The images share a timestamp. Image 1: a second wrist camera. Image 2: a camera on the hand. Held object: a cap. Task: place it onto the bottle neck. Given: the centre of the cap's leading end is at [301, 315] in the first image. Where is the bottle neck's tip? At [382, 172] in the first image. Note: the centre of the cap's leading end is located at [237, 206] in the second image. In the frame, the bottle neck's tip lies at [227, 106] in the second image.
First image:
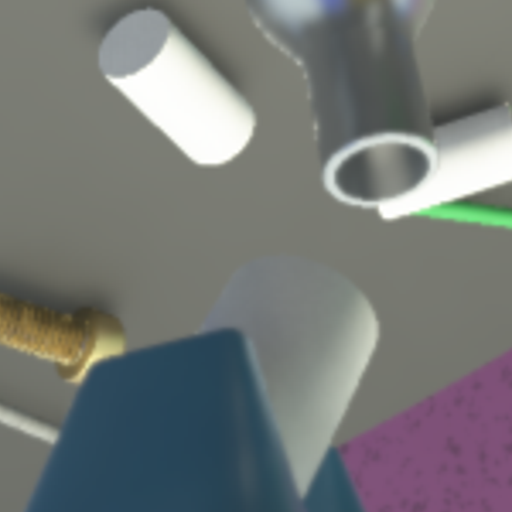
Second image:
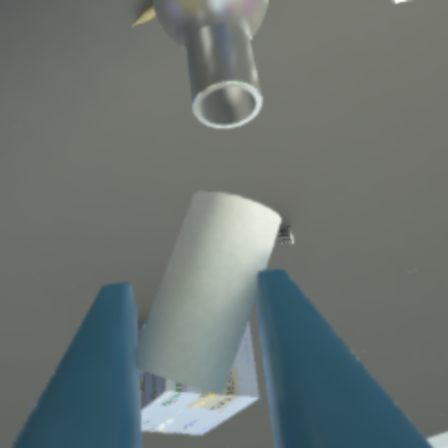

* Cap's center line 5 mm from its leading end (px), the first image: [283, 348]
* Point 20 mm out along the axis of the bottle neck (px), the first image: [414, 338]
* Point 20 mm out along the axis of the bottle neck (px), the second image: [242, 200]
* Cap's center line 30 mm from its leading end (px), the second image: [178, 372]
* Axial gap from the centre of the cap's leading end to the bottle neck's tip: 14.0 mm
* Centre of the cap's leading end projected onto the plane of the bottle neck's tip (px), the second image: [228, 144]
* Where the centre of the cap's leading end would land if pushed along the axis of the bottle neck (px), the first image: [285, 201]
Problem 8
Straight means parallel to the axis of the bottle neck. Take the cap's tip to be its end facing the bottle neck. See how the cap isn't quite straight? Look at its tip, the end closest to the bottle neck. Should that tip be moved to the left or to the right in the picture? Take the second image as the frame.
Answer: Left
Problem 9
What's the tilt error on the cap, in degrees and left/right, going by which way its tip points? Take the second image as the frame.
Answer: 25.3° right
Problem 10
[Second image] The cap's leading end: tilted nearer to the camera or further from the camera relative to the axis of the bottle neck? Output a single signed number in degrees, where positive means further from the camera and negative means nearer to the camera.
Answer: -18.1
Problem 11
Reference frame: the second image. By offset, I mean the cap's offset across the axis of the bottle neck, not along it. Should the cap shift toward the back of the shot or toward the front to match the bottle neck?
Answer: Toward the front
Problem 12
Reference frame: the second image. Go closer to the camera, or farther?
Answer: Closer.
